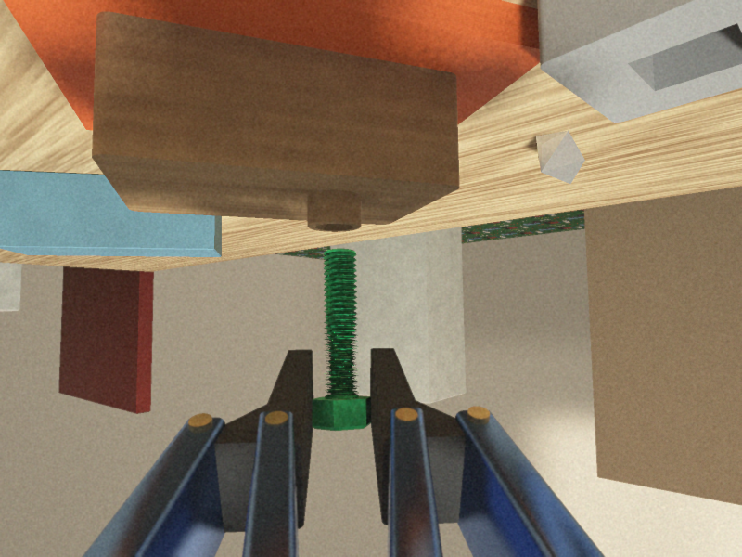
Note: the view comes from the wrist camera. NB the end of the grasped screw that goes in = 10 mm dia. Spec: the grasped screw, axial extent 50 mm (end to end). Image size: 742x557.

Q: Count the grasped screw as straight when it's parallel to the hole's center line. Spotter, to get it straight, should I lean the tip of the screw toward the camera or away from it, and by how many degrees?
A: Toward the camera, 6°
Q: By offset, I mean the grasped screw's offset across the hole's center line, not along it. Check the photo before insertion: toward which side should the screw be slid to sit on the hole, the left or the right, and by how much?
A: The left, 1.6 mm
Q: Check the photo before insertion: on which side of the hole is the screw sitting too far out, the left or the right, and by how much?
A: The right, 1.6 mm
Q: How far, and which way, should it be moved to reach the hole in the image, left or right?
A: 1.6 mm left
